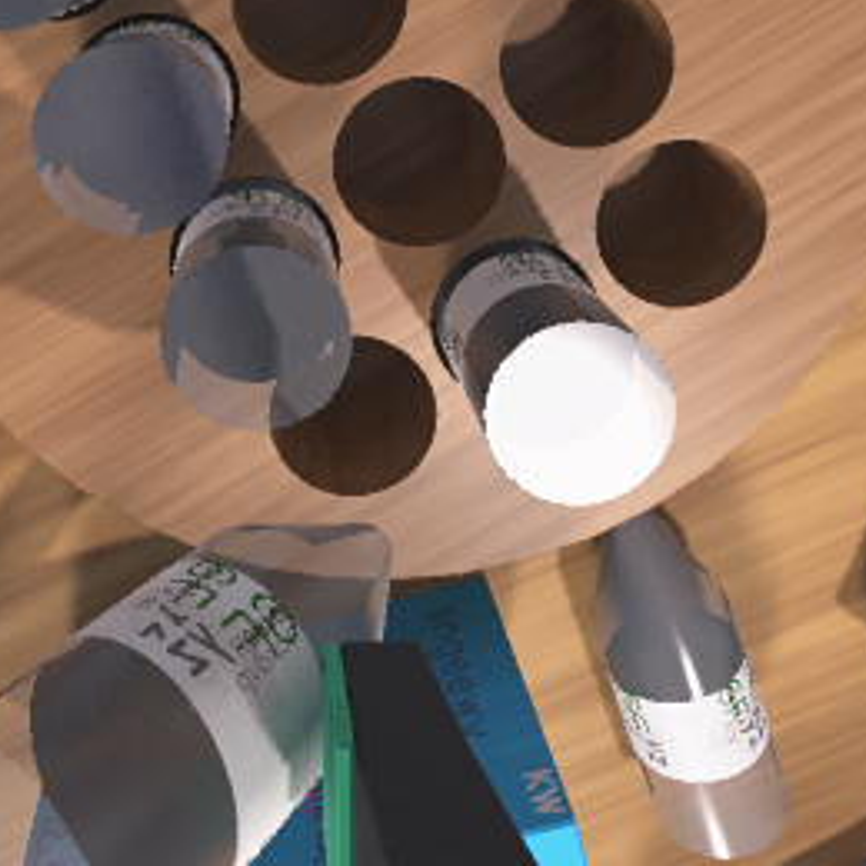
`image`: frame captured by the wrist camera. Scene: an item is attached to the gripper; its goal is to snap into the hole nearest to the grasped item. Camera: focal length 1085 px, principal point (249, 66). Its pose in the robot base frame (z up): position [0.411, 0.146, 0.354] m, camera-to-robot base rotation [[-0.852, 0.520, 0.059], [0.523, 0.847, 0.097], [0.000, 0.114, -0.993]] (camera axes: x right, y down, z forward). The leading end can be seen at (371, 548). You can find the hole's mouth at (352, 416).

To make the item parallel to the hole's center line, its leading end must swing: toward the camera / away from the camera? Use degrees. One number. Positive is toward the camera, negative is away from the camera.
10
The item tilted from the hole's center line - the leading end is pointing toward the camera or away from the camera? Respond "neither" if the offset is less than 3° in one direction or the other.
Away
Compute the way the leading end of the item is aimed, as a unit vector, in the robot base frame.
[-0.47, 0.31, -0.82]
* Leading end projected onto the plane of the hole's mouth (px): (344, 413)
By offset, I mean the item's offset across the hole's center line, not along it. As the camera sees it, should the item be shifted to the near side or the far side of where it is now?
the far side
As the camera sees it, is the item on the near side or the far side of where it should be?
the near side
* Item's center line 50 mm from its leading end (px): (140, 762)
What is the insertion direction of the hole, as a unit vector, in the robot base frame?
[0.00, 0.00, -1.00]
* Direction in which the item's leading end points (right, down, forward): [0.56, -0.07, 0.82]
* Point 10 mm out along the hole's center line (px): (358, 441)
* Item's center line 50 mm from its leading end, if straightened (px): (431, 842)
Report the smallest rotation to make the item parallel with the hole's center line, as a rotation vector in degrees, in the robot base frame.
[-19, -29, 0]
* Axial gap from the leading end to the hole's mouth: 43.9 mm
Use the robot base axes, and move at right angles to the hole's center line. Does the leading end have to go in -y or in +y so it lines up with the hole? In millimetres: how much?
+y, 1.4 mm
